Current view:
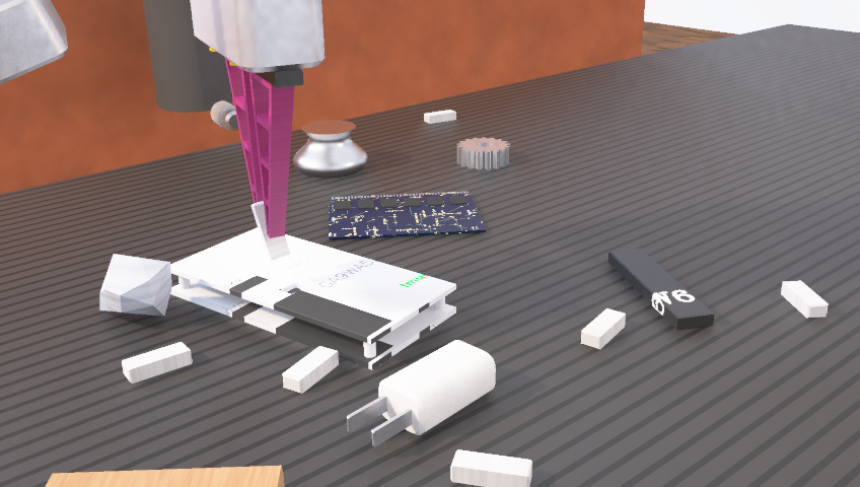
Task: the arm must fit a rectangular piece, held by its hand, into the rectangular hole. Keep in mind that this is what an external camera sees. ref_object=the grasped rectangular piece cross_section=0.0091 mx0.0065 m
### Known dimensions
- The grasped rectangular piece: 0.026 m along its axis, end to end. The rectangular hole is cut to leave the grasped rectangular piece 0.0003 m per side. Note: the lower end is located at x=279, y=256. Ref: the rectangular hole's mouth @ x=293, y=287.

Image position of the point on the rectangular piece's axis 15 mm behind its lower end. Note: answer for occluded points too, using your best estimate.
x=269, y=225
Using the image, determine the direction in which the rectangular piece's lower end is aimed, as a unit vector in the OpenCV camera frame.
[0.26, 0.94, 0.22]
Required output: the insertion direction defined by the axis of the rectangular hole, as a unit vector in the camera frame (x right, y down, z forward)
[0.01, 0.92, 0.39]
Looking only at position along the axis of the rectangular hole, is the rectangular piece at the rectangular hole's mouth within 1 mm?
no
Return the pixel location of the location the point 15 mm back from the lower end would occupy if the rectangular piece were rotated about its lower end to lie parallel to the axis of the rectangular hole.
x=276, y=225
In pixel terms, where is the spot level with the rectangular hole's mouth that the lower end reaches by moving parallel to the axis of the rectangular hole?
x=281, y=284
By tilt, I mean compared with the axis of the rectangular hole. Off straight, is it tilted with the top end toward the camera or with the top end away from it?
Top away
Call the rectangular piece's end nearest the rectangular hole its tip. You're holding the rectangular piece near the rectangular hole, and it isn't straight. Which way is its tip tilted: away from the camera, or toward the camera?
toward
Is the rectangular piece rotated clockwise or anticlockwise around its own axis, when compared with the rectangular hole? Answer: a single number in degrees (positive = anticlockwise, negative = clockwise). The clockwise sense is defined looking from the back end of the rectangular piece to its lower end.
-28.5
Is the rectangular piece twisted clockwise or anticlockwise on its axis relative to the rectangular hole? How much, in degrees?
28.5° clockwise
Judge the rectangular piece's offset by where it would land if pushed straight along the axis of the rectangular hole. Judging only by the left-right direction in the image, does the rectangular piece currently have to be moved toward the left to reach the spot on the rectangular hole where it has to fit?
No
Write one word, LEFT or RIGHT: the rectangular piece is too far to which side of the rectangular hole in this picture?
LEFT
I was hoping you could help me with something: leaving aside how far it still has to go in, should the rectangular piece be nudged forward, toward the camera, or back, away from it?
forward
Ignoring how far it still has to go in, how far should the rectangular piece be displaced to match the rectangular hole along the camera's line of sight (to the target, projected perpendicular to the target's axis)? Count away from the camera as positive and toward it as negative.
-4.6 mm
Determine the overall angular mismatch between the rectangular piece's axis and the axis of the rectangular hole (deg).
17.5
